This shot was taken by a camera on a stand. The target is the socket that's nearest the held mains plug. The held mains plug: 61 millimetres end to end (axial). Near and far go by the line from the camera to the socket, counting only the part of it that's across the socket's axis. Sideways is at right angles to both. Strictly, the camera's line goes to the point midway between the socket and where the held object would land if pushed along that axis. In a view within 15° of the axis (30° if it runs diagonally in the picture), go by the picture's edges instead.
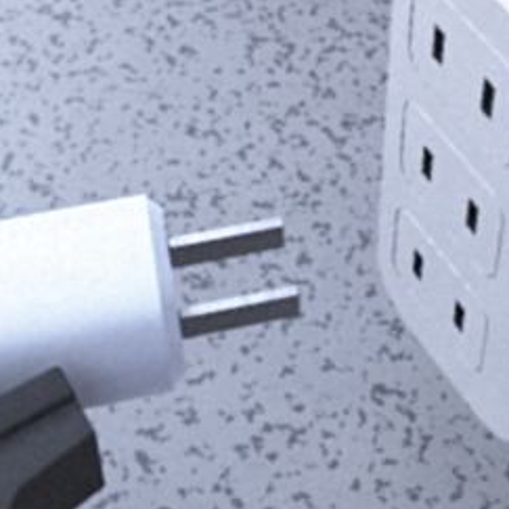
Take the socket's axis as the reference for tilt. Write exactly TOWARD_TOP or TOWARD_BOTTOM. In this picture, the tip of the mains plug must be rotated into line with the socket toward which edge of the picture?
TOWARD_TOP

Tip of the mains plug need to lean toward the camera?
No

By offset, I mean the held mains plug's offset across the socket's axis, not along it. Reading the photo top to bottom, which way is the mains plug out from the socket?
Toward the top

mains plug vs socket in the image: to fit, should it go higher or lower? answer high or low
low

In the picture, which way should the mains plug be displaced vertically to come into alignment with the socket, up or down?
Down
